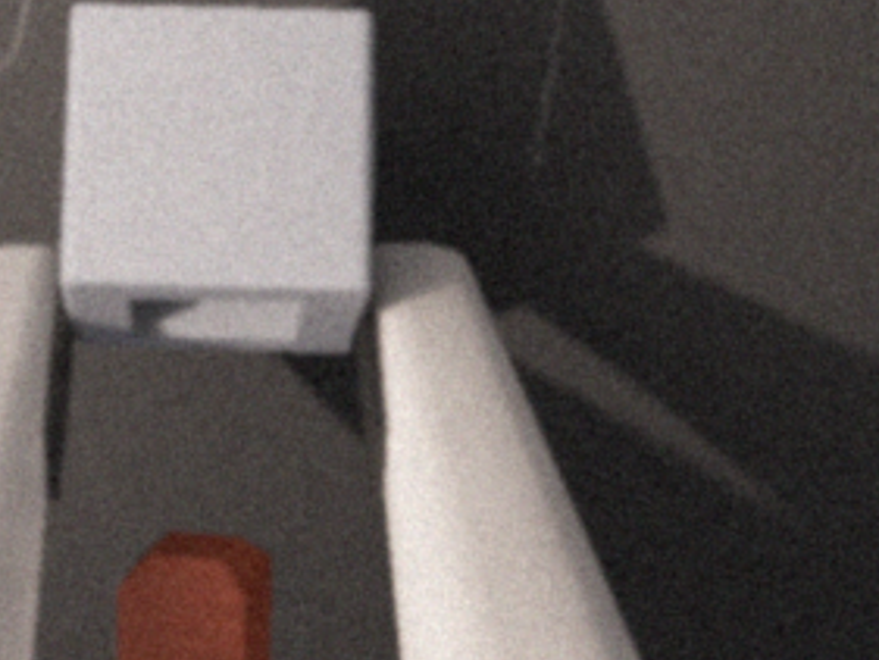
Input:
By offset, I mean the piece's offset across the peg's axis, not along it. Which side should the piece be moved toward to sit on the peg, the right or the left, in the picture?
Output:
left

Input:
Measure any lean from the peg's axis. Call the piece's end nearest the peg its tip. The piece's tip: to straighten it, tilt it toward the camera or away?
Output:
Away, by 27.1°.

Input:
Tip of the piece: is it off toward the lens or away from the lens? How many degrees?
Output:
Toward the lens, 27.1°

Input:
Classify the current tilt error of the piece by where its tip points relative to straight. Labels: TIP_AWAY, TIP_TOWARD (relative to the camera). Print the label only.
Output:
TIP_TOWARD

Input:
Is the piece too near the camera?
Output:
No

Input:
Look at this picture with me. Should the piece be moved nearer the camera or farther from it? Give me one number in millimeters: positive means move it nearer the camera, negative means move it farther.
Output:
+3.4 mm
